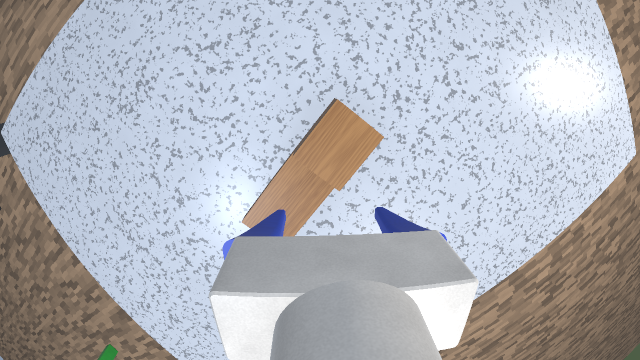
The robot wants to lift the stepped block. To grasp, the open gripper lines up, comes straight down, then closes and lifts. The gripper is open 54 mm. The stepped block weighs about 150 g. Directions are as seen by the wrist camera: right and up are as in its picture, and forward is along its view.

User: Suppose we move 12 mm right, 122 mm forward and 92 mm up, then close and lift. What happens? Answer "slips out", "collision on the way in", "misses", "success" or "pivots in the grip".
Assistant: slips out

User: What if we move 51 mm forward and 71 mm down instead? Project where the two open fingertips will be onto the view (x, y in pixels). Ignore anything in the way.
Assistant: [294, 294] and [361, 291]

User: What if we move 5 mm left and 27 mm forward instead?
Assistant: [283, 210] and [361, 208]

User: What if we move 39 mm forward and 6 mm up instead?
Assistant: [291, 200] and [365, 198]

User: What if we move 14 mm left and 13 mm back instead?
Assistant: [259, 217] and [355, 215]
